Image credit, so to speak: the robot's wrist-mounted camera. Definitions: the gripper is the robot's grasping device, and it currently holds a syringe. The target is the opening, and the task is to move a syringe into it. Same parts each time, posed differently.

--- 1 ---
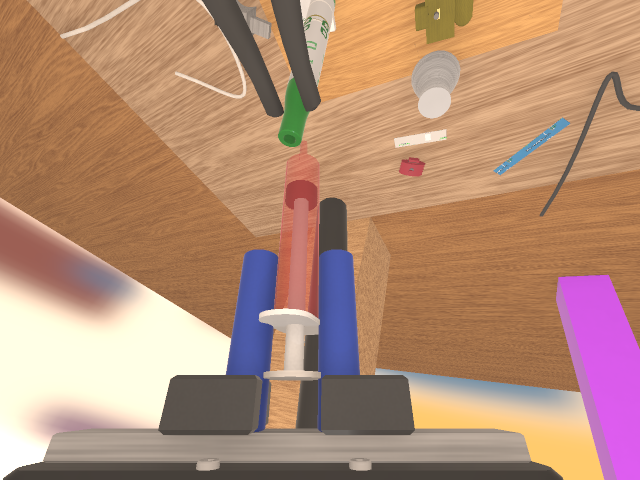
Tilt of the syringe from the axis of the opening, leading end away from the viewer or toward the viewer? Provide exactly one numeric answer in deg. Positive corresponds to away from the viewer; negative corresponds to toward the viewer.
+9

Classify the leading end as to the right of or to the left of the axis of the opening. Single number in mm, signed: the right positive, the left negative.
+6.9
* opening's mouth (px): [289, 139]
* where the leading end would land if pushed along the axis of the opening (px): [304, 141]
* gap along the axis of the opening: 1.1 mm

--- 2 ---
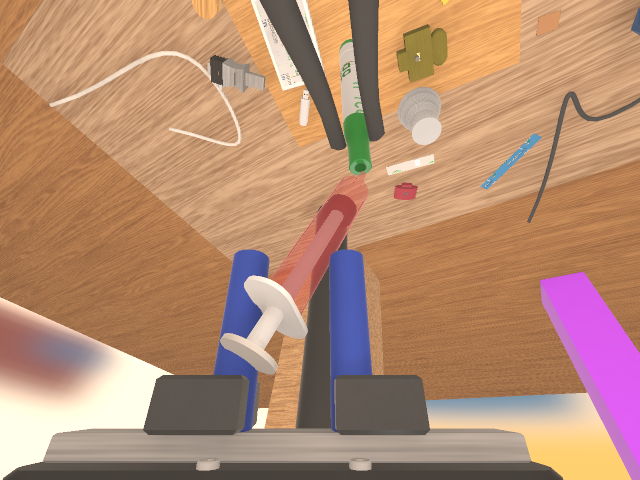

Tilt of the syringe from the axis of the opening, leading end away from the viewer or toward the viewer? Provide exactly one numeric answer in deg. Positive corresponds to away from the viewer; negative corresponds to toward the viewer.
+18

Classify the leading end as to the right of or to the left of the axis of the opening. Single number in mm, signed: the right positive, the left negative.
+1.1
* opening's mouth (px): [360, 167]
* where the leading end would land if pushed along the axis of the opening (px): [363, 170]
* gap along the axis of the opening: 2.4 mm

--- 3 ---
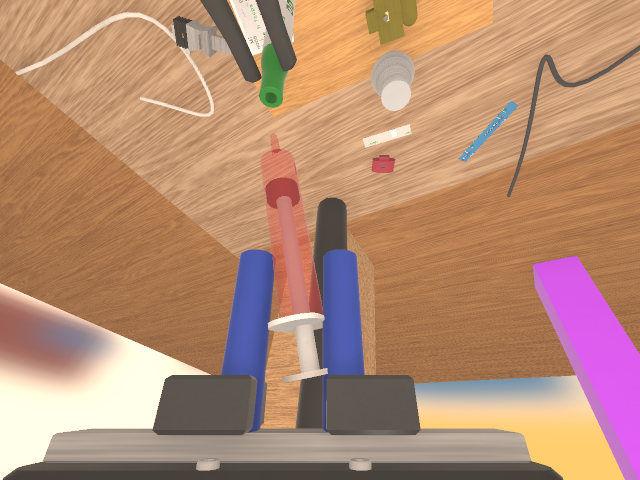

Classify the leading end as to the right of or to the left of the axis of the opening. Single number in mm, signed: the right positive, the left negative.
+3.2
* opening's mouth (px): [271, 98]
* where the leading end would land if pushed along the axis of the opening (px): [277, 101]
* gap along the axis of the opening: 23.1 mm

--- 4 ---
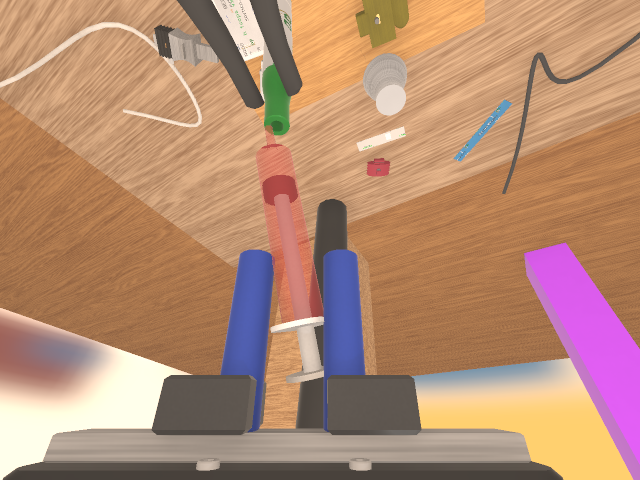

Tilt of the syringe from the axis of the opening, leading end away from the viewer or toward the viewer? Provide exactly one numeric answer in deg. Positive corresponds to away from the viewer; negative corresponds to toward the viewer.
-6

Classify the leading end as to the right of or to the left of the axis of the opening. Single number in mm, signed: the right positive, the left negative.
-3.5
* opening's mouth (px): [276, 126]
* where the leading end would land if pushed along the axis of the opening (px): [268, 123]
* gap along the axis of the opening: 2.8 mm

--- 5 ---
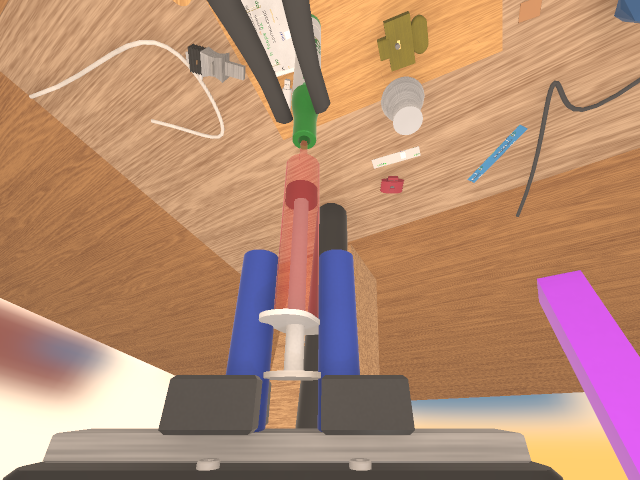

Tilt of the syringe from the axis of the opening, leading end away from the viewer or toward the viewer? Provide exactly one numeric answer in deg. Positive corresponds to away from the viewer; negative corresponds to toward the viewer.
0

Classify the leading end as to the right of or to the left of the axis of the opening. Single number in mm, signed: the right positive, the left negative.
0.0
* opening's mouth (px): [304, 140]
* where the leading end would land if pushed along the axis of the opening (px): [304, 140]
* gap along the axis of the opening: 1.6 mm

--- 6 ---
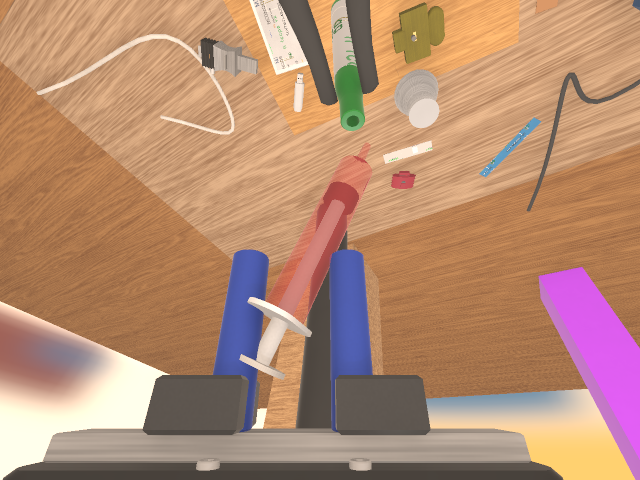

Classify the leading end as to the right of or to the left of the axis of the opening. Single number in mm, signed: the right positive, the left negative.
+5.2
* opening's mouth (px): [352, 121]
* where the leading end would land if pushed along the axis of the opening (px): [365, 127]
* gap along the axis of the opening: 11.6 mm

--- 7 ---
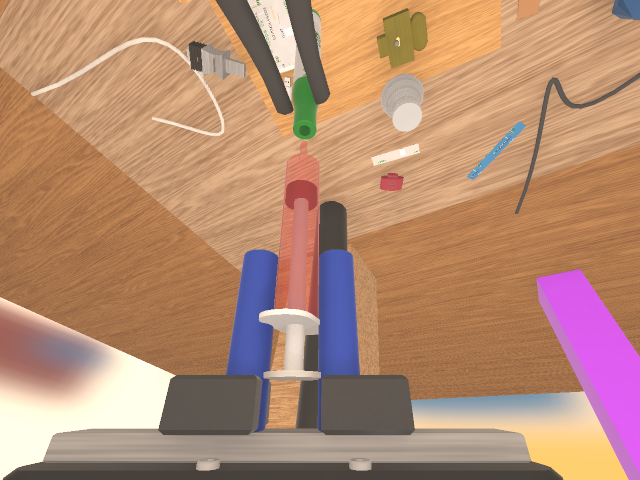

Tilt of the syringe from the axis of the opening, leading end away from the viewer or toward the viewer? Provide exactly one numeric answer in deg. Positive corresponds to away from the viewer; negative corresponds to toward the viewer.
0

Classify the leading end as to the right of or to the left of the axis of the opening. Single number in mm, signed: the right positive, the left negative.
0.0
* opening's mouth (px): [304, 130]
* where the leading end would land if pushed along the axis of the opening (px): [304, 131]
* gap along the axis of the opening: 8.1 mm

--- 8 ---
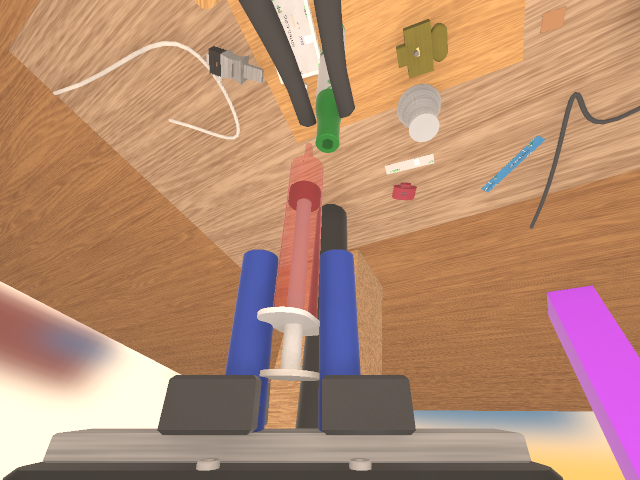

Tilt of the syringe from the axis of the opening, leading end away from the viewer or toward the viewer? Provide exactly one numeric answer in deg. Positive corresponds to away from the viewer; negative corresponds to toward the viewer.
+1

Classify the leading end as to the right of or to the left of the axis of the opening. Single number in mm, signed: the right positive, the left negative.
-8.4
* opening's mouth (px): [327, 144]
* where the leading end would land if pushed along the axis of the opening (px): [309, 144]
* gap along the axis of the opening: 0.7 mm
